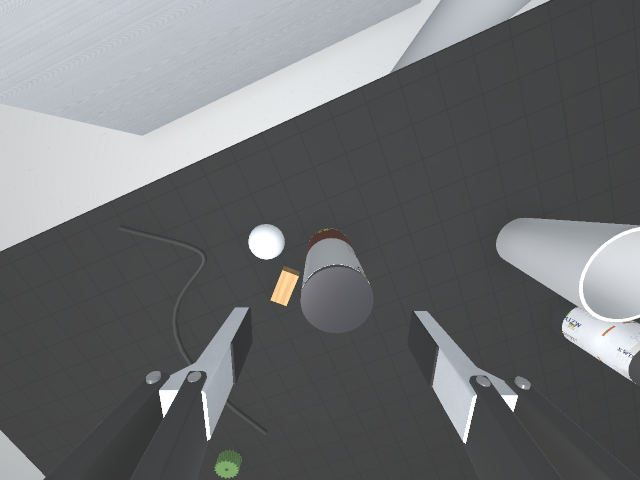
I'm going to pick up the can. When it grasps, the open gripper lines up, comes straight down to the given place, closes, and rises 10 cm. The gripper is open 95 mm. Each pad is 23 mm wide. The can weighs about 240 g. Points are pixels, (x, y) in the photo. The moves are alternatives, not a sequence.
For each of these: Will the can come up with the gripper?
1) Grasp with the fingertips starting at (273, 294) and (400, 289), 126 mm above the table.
Yes.
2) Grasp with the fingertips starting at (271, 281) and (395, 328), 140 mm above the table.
No.
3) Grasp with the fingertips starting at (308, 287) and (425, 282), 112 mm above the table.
No.
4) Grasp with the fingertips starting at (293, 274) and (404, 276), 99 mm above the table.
Yes.
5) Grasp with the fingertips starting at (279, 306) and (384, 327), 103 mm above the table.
No.
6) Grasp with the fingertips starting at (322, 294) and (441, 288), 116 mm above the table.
No.
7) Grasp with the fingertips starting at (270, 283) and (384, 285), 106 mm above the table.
Yes.
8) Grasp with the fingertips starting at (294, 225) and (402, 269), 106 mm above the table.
No.
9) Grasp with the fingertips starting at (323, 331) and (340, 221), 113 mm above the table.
Yes.
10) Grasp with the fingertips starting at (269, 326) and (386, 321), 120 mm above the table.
No.
